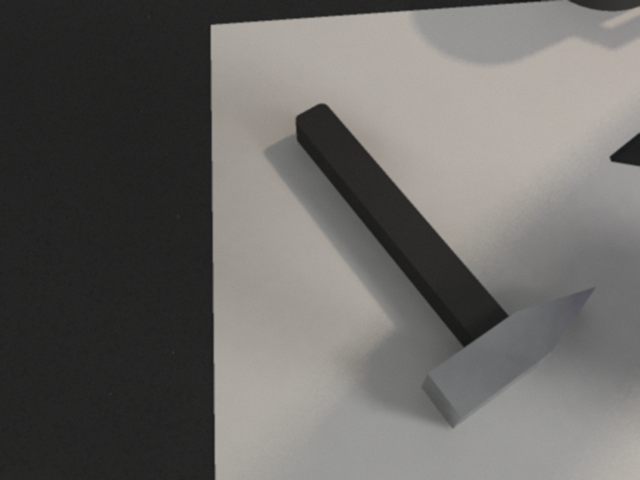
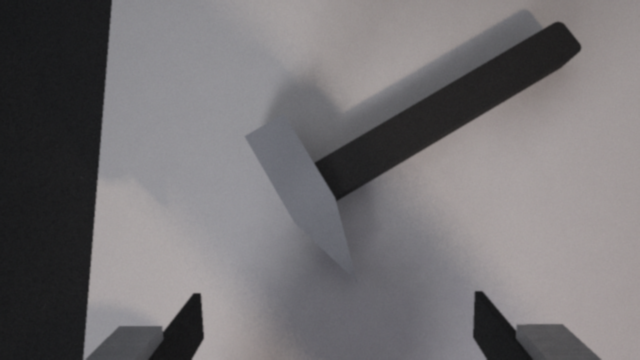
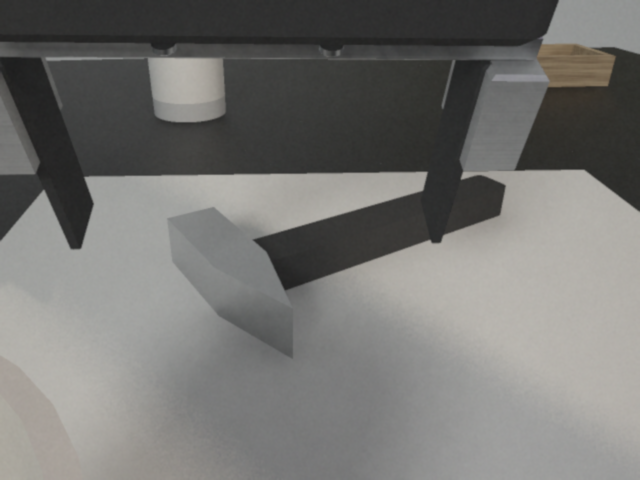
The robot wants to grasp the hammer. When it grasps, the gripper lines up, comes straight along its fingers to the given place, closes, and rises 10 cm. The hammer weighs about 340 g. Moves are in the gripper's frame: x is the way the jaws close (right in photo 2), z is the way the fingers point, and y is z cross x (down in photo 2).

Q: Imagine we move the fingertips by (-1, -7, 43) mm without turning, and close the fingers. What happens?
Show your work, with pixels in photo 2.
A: Open fingertips: (227, 258) and (440, 256)
Their height above the table: 24 mm
Way in: clear.
The fingers overlap it by 2 mm from their tips.
They meet a corner or a slope.
That's too steep for friction to hold.
Answer: It slips out of the fingers as they lift.

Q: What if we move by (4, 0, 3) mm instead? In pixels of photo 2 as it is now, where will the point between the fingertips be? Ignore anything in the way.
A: (348, 311)

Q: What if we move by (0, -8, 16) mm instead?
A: (336, 278)
